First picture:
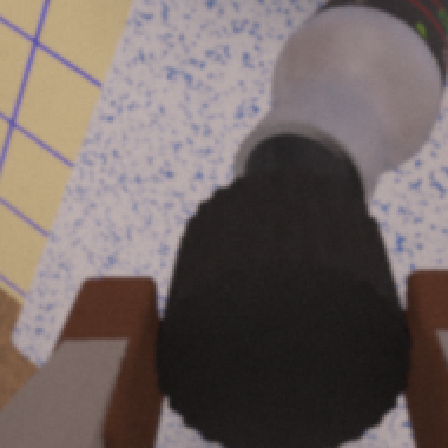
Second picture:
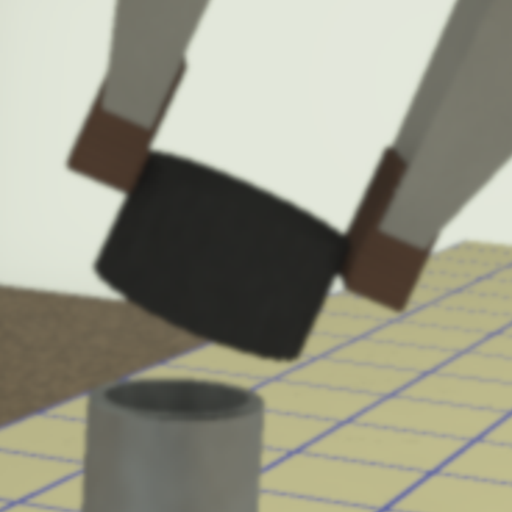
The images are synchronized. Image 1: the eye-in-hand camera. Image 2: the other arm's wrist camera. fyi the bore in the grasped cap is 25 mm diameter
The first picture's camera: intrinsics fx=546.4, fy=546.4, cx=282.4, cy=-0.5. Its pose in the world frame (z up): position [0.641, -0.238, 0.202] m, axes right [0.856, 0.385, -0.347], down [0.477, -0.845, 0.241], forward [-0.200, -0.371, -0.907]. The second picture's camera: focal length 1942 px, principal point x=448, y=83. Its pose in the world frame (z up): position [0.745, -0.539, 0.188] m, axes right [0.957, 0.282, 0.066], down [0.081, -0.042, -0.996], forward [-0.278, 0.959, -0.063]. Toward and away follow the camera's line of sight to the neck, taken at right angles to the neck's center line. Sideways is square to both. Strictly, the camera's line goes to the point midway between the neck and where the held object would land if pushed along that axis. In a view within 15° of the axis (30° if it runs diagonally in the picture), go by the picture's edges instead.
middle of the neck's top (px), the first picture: x=297, y=187
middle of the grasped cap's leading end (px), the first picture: x=281, y=258
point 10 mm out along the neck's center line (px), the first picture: x=275, y=224
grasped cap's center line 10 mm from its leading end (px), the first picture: x=283, y=315
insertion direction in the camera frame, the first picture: [0.35, -0.24, 0.91]
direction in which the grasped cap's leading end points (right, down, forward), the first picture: [-0.02, -0.28, 0.96]
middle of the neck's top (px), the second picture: x=177, y=396
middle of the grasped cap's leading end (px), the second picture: x=196, y=311
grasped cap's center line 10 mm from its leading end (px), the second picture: x=227, y=244
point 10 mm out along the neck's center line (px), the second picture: x=181, y=324
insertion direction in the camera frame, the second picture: [-0.07, 1.00, 0.06]
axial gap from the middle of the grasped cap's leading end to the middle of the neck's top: 12.5 mm
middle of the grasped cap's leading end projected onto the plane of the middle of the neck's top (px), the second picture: x=191, y=402
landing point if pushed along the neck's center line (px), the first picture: x=308, y=208
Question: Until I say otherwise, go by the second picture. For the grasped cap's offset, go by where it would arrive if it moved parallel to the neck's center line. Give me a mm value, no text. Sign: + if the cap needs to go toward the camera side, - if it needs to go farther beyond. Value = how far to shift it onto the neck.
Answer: -3.5
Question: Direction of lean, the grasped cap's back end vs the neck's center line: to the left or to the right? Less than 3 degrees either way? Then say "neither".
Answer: right
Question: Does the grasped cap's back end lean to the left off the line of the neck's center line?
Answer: no
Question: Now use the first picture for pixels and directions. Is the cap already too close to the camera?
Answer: No
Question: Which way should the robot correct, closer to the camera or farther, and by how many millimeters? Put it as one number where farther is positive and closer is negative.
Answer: -2.4 mm
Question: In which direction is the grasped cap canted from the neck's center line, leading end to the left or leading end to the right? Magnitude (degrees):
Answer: left, 20 degrees
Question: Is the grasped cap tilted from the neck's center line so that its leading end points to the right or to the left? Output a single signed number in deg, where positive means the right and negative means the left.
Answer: -20
